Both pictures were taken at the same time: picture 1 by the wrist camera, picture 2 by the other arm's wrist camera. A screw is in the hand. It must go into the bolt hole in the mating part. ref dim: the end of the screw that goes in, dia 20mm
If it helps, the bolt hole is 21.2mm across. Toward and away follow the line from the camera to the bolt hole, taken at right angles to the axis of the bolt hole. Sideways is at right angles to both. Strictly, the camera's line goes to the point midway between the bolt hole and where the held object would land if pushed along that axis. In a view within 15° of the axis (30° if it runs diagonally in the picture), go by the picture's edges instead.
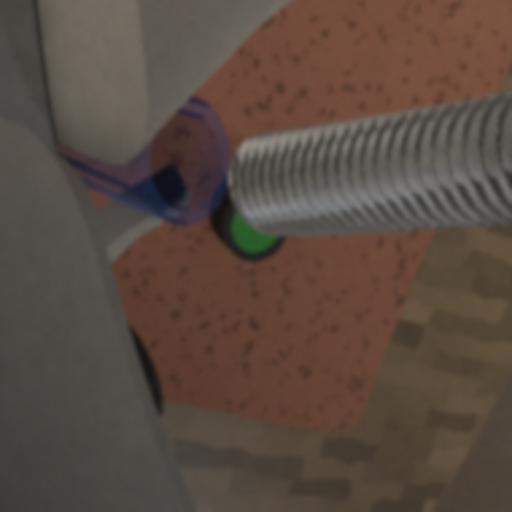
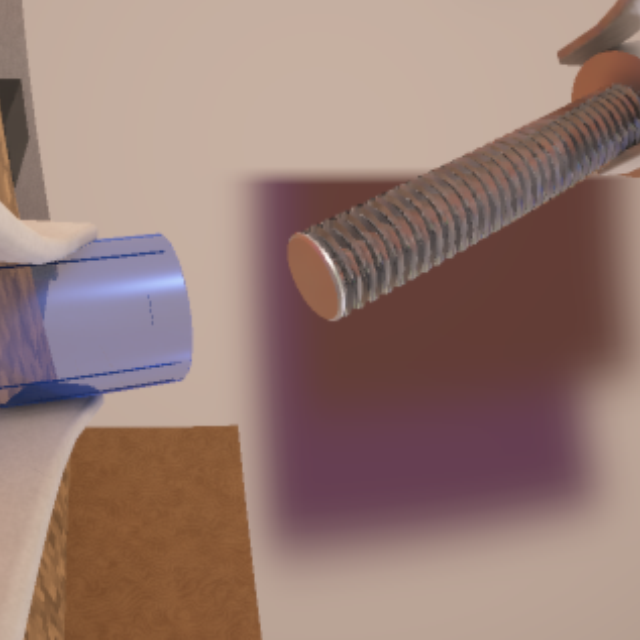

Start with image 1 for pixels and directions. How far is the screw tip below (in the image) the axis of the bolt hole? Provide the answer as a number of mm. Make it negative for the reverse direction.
0

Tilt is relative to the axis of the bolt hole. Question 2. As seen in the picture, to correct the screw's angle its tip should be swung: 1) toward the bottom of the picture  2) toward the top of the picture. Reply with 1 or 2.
2

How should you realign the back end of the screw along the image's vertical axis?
Tilt it down

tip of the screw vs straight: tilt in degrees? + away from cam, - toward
+12°

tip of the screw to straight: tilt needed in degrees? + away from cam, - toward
-12°

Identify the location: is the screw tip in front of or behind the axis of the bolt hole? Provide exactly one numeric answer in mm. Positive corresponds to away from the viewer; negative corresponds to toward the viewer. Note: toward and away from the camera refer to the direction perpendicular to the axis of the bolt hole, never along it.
-2

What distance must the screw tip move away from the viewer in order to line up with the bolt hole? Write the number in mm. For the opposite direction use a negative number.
+2

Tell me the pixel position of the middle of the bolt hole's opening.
(186, 161)

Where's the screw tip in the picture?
(267, 185)

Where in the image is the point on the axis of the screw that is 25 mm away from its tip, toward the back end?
(337, 178)

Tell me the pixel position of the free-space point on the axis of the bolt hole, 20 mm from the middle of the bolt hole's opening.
(242, 179)

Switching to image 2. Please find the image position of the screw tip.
(311, 279)

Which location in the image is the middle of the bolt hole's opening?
(168, 307)

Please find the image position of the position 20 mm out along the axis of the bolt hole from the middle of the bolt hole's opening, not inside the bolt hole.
(266, 293)

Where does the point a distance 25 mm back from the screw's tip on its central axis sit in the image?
(407, 231)

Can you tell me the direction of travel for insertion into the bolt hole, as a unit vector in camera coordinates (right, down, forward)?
[-0.87, 0.05, -0.49]

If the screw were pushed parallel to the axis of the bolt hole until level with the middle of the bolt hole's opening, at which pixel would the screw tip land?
(168, 300)

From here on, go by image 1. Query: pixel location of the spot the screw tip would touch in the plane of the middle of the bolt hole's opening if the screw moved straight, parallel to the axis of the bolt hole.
(181, 157)
